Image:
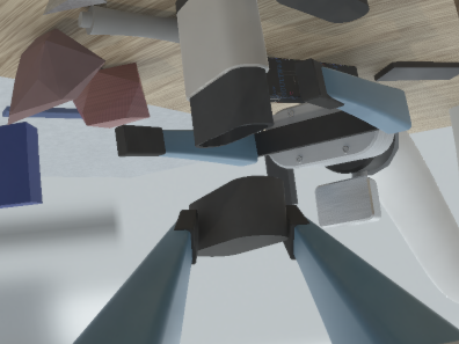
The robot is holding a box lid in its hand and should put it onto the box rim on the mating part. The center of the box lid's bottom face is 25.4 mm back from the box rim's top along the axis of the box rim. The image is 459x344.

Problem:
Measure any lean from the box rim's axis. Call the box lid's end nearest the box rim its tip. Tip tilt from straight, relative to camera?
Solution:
14° away from the camera.
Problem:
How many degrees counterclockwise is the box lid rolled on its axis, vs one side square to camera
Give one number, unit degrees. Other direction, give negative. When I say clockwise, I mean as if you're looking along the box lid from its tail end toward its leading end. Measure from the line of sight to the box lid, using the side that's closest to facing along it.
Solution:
-32
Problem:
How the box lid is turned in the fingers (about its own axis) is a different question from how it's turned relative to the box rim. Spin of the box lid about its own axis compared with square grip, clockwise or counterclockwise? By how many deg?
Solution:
30 degrees clockwise
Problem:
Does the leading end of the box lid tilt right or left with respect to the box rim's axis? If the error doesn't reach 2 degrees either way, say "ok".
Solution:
Right
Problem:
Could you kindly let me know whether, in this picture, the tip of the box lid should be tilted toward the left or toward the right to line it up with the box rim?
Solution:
The tip should be tilted toward the left.
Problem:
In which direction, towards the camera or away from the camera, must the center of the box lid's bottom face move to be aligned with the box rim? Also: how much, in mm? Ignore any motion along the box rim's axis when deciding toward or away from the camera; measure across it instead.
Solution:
Unclear from this view: somewhere between 2.0 mm towards and 10.0 mm away. I'd look again from closer, or from another side.
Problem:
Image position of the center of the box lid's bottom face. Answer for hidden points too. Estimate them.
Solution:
(232, 195)
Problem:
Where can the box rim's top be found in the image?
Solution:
(231, 136)
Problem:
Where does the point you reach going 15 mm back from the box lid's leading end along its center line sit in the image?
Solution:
(234, 230)
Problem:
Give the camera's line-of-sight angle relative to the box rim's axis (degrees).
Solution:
80
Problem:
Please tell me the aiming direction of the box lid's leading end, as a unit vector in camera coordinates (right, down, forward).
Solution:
[-0.04, -0.95, 0.31]
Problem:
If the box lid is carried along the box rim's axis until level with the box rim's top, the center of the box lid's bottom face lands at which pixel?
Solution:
(225, 137)
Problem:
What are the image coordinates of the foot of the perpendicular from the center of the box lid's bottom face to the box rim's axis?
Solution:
(239, 194)
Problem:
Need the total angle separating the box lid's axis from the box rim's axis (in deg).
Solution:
14
